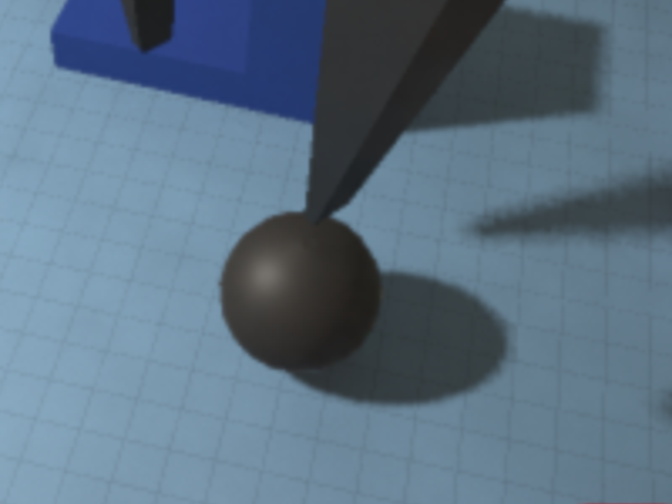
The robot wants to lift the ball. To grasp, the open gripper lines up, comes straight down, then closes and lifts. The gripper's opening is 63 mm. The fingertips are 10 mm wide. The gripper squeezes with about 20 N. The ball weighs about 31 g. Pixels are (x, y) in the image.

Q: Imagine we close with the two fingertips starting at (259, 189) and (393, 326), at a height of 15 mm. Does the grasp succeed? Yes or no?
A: No
